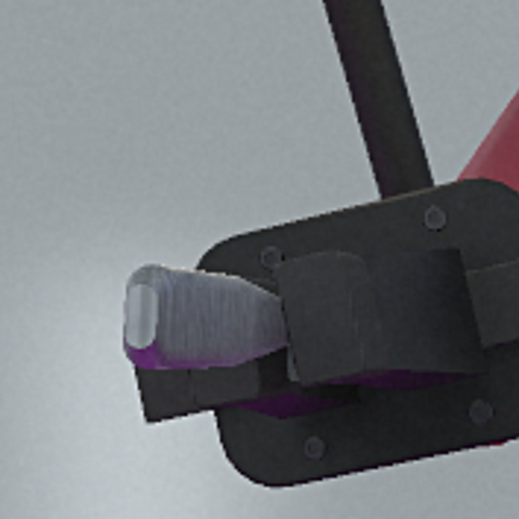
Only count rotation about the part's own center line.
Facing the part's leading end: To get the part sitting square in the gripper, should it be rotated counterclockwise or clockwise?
counterclockwise

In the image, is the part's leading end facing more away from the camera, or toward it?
toward

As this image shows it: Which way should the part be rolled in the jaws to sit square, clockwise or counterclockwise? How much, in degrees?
counterclockwise, 16°

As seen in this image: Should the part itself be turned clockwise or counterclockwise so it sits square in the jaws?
counterclockwise
